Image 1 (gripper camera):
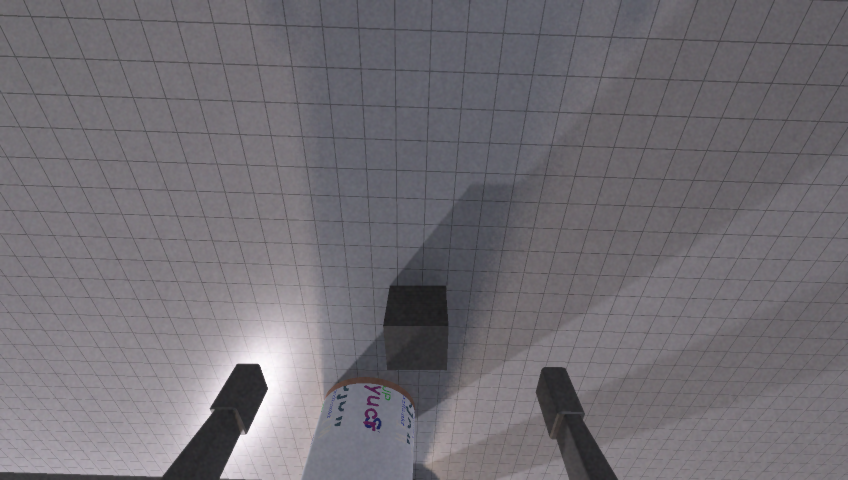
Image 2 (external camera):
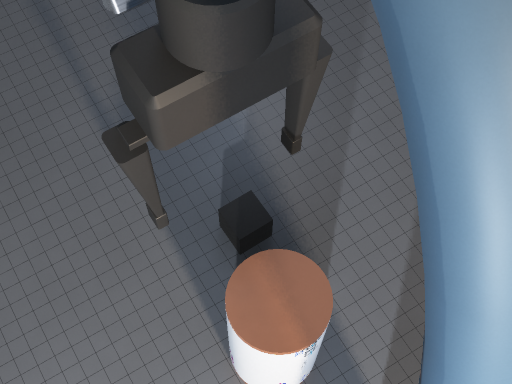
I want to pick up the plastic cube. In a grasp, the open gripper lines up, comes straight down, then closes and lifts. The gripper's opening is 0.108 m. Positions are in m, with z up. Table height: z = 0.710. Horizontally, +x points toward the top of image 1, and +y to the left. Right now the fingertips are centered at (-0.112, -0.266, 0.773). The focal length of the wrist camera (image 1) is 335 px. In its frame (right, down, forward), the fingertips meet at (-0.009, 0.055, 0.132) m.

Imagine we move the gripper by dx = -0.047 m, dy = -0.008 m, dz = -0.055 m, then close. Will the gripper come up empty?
Yes.

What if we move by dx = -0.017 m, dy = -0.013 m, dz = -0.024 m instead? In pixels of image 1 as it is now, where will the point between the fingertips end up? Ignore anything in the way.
(432, 360)

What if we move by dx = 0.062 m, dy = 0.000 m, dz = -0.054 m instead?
(404, 181)

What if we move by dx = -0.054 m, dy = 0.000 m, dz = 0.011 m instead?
(403, 479)

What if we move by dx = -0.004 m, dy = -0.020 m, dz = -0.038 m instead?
(447, 319)
